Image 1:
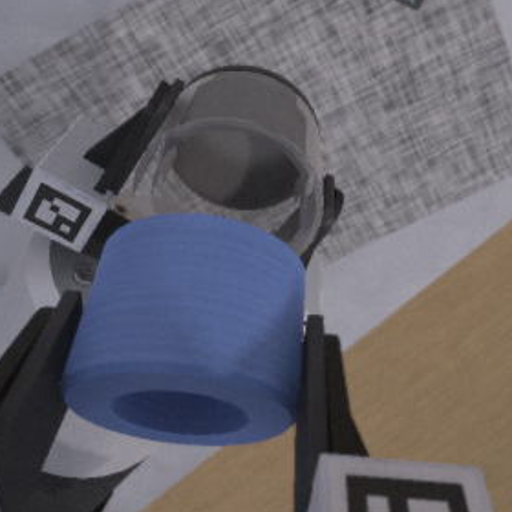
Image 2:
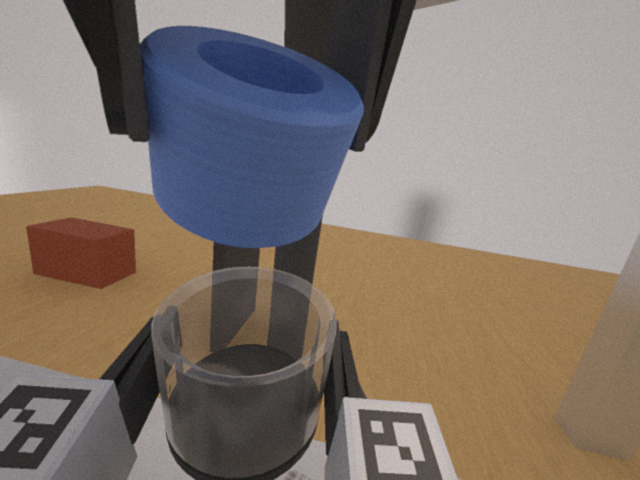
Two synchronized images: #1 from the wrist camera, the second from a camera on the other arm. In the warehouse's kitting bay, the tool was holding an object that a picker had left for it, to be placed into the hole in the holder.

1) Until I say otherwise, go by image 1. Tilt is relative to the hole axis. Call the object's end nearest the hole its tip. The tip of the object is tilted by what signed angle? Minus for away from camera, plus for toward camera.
+20°
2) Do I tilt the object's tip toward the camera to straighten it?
No.
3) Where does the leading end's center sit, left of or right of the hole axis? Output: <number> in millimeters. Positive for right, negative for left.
-1.1
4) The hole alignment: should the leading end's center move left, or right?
right
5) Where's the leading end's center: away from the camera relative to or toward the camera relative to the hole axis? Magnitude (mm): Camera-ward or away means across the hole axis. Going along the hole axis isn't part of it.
toward, 4.2 mm
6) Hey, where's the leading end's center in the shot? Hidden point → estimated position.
x=206, y=273
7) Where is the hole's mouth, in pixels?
x=228, y=206
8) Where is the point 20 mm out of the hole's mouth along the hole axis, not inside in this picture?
x=214, y=264
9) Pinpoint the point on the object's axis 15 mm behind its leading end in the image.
x=190, y=360
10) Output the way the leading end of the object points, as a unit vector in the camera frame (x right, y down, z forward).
[0.05, -0.78, 0.63]
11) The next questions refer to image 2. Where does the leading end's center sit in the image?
x=245, y=188
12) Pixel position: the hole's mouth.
x=250, y=310
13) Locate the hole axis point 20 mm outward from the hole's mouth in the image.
x=253, y=231
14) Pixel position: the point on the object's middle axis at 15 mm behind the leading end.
x=256, y=115
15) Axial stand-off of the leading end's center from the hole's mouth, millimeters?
27.8 mm
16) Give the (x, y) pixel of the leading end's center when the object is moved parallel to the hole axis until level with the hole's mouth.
x=242, y=300
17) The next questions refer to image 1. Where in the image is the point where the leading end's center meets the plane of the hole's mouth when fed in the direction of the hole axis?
x=226, y=188
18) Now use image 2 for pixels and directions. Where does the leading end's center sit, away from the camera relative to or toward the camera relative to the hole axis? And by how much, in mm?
away, 3.9 mm
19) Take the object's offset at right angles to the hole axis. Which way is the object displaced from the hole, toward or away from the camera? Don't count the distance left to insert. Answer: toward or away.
away
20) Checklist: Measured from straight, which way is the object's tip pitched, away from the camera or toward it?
The tip is pitched 19° away from the camera.
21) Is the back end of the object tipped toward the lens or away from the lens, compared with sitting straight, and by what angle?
Toward the lens, 19°
